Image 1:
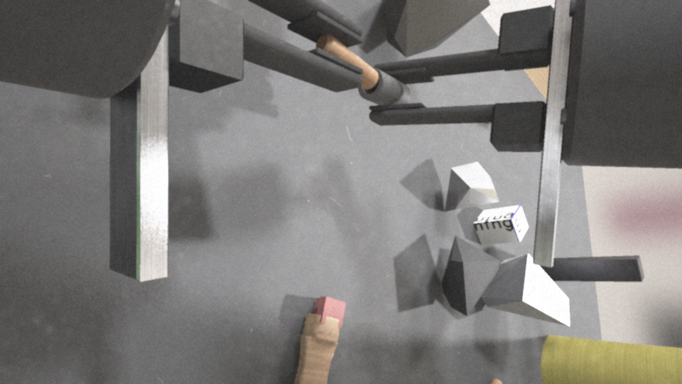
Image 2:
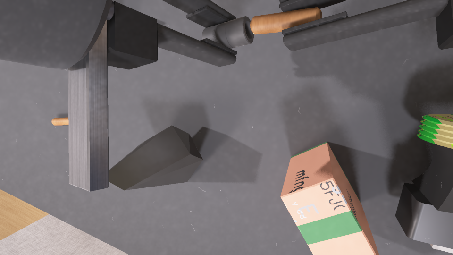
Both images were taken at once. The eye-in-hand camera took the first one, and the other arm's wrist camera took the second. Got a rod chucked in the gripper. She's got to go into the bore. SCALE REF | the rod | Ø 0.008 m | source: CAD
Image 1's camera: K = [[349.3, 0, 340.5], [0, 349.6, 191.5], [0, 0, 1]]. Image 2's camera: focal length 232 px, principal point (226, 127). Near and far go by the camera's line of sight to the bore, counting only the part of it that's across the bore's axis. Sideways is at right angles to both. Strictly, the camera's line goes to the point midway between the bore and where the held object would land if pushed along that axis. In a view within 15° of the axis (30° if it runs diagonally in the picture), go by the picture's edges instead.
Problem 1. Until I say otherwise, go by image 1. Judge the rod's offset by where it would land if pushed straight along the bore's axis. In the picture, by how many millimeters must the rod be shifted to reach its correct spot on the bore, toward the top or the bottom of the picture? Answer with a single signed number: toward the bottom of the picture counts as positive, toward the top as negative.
+1.2 mm
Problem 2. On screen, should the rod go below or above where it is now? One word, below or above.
below
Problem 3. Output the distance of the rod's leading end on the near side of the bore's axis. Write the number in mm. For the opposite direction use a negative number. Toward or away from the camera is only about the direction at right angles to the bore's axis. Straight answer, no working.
2.6
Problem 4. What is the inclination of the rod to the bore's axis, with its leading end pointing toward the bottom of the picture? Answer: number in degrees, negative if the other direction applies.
6.2
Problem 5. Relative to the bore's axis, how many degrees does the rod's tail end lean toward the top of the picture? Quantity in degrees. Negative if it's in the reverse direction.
6.2
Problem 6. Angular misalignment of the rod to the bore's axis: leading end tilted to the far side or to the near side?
near side
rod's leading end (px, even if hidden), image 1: (371, 81)
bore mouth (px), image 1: (370, 83)
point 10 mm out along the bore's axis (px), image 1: (355, 76)
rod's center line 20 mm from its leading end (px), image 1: (340, 57)
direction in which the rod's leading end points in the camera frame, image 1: [0.62, 0.17, 0.76]
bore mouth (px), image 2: (248, 30)
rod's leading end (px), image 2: (252, 25)
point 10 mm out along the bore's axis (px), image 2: (268, 24)
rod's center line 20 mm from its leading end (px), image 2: (295, 20)
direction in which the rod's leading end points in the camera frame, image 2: [-0.87, -0.10, 0.48]
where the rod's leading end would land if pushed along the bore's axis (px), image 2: (246, 27)
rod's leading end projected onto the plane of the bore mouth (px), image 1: (376, 83)
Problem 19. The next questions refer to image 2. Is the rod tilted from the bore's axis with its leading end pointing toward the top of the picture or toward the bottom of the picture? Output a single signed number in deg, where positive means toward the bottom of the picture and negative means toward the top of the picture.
-7.4
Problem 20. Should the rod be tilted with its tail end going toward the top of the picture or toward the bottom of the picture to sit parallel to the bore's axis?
up
